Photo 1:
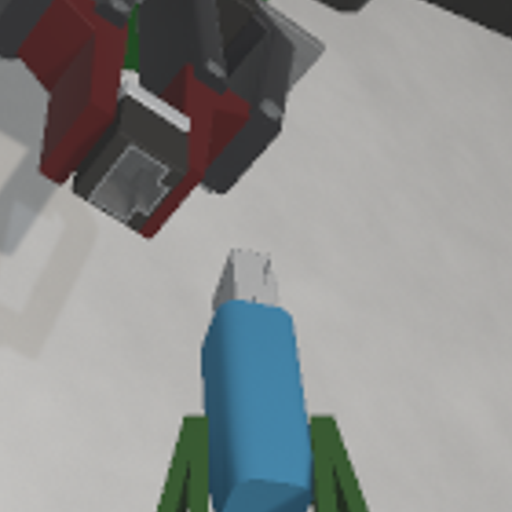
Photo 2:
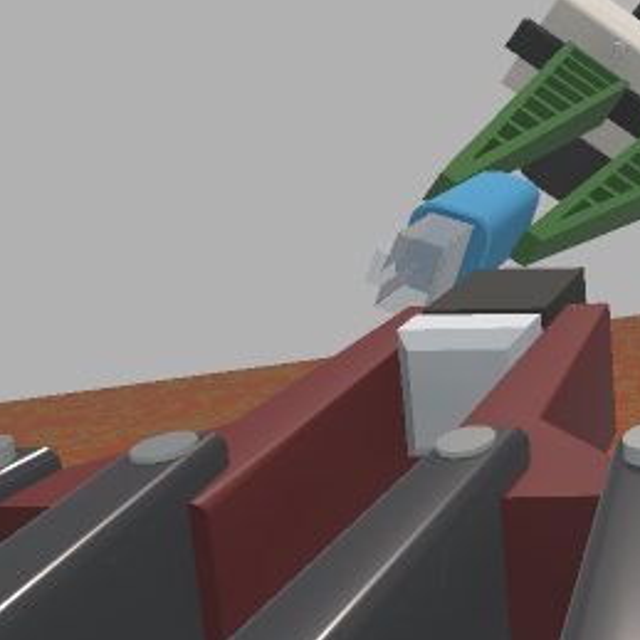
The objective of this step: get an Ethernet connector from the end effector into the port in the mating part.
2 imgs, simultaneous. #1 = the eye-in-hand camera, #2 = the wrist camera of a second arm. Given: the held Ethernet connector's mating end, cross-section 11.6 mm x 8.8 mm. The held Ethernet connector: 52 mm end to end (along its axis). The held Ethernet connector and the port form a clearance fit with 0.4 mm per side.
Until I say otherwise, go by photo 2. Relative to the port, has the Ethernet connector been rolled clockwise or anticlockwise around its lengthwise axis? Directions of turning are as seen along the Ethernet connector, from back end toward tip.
anticlockwise
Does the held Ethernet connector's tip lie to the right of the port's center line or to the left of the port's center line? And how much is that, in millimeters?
left, 22 mm
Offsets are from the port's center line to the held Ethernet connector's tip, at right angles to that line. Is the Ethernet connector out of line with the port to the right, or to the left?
left
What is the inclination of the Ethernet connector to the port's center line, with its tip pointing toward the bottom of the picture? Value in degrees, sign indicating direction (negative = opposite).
-2.7
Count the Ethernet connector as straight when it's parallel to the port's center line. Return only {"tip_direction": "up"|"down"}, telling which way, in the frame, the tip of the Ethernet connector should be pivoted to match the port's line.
{"tip_direction": "down"}
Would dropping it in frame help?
Yes
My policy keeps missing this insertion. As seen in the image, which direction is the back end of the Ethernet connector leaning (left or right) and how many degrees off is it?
Left, 5.6 degrees
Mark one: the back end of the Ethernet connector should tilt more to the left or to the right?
right
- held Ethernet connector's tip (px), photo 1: [240, 277]
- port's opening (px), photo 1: [128, 183]
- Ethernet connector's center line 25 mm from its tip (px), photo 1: [250, 377]
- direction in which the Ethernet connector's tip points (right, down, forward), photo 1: [-0.05, -0.74, 0.67]
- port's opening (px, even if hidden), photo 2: [534, 321]
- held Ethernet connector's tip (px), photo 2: [408, 277]
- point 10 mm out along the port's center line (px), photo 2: [558, 296]
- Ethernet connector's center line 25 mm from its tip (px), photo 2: [461, 238]
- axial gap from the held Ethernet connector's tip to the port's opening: 12 mm
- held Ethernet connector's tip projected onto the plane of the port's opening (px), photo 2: [365, 306]
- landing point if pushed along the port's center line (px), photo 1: [239, 239]
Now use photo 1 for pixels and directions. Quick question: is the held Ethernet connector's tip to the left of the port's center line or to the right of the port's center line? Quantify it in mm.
right, 20 mm
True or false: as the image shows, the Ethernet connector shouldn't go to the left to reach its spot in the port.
False
